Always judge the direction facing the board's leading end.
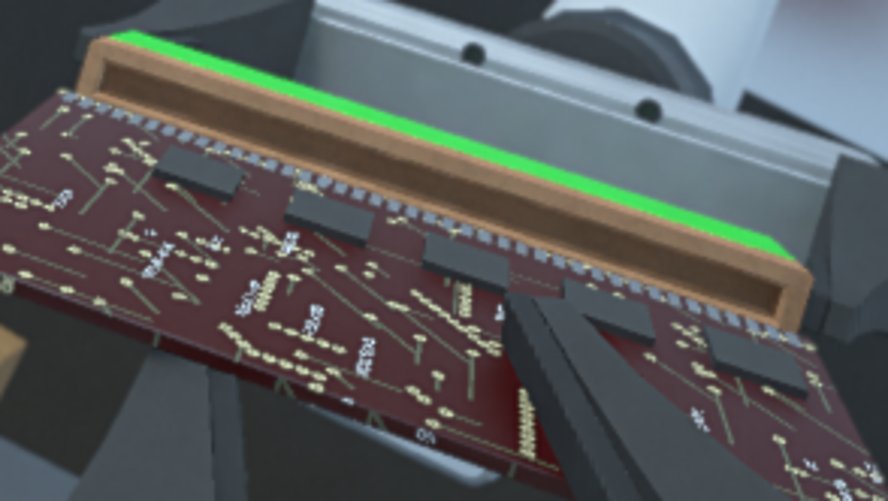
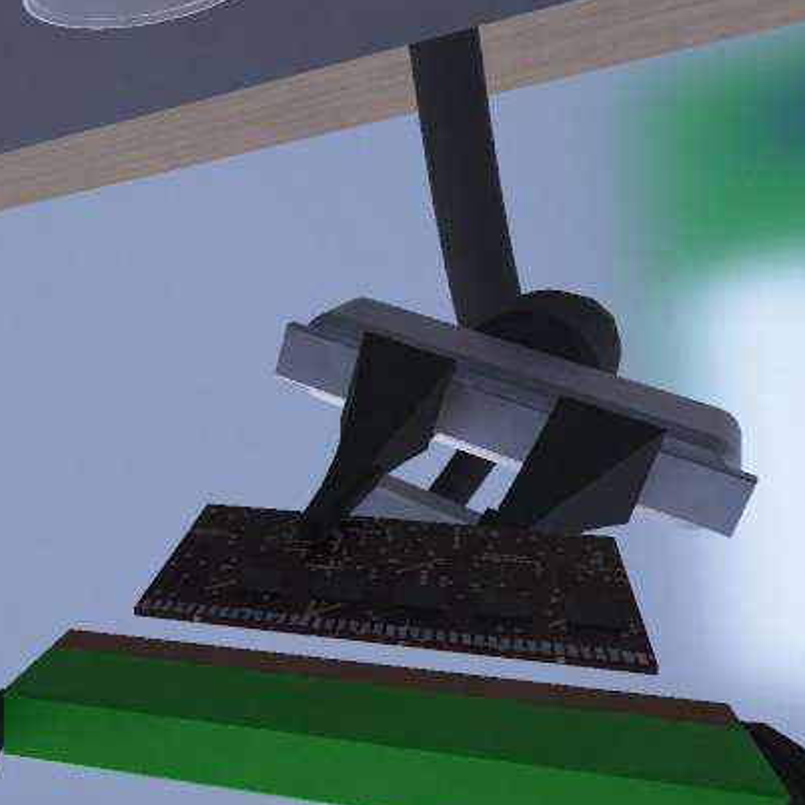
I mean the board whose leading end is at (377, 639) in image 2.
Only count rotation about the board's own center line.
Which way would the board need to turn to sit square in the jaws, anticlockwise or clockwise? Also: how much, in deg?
14° clockwise
